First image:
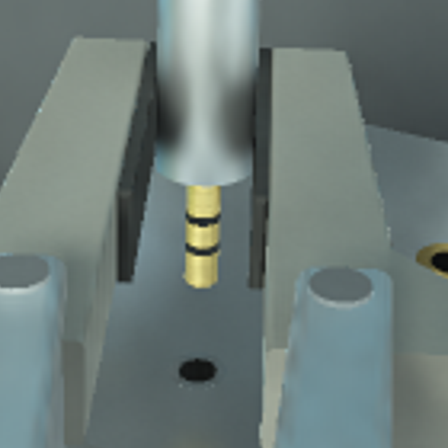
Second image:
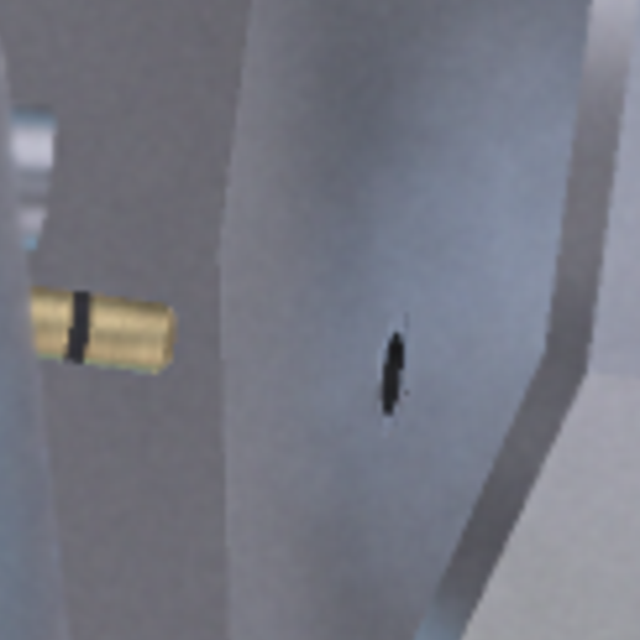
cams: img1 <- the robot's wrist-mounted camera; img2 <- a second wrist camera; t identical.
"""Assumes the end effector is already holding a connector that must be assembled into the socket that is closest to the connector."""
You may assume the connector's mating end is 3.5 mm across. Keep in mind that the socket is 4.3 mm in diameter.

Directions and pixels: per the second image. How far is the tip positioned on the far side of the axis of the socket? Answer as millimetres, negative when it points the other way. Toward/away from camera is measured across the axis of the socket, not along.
0.7
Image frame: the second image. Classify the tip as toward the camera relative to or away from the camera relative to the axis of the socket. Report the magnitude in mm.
away, 0.7 mm
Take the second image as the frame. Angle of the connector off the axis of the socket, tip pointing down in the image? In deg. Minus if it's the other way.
1
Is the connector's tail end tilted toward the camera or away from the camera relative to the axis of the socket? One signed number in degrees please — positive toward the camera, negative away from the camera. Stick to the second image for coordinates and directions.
-2
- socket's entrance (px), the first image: (197, 370)
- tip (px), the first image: (200, 282)
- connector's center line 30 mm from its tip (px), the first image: (209, 17)
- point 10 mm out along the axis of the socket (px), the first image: (200, 293)
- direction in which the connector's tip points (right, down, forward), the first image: [-0.06, 0.92, 0.39]
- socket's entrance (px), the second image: (393, 373)
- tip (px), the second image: (172, 339)
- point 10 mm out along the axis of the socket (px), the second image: (192, 349)
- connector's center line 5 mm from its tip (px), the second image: (71, 326)
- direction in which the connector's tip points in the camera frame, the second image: [0.99, 0.13, 0.05]
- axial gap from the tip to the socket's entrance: 10.9 mm
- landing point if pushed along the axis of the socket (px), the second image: (390, 366)
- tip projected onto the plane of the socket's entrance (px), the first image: (197, 366)
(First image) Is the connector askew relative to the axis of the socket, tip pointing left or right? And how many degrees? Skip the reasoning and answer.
0°
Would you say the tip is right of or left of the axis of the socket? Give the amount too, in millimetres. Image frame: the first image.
0.0 mm
